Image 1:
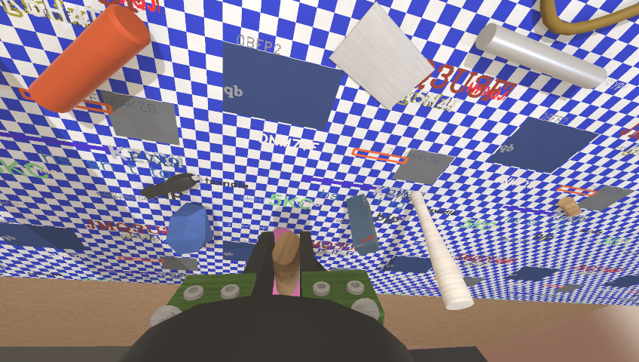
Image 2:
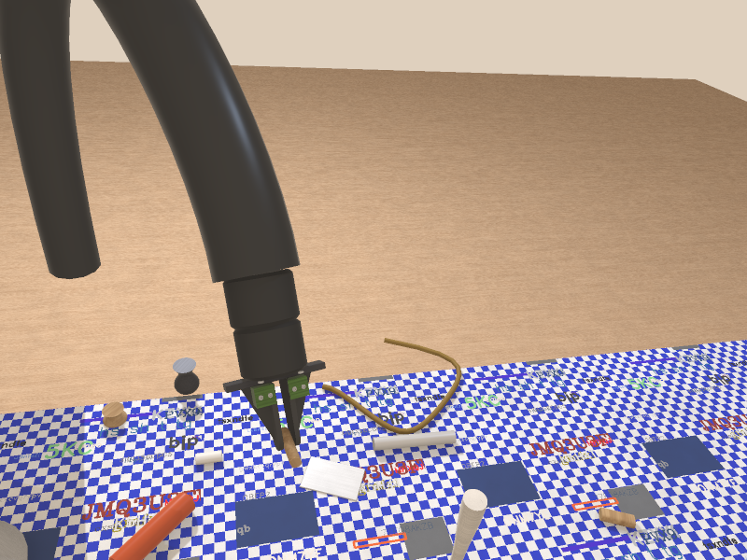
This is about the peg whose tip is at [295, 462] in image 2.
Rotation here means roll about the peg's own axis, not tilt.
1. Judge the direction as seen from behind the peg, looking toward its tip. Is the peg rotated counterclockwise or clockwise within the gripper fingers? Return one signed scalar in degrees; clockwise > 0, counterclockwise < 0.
20

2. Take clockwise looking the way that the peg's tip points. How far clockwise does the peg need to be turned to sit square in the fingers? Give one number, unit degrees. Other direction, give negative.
-20
